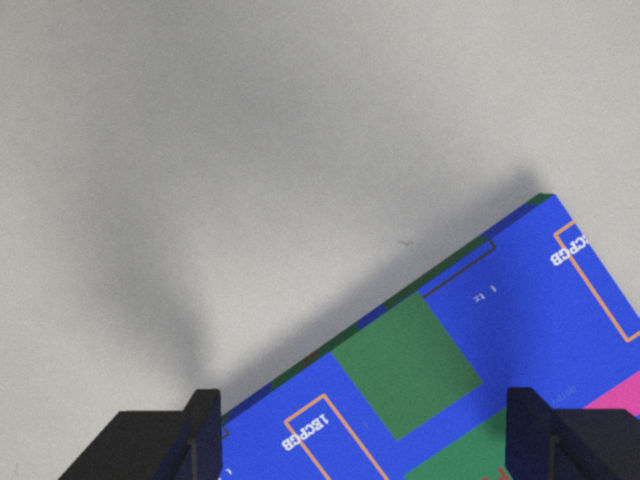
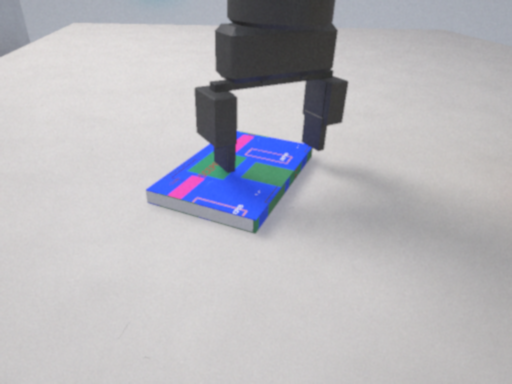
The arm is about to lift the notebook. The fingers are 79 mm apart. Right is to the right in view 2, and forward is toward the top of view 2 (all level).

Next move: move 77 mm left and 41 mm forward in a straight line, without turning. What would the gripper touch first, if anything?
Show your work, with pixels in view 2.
Path of the gripper's tip: (271, 155) to (185, 133)
Height above the table: 18 mm to 18 mm
Nothing is in the way.
Answer: Nothing
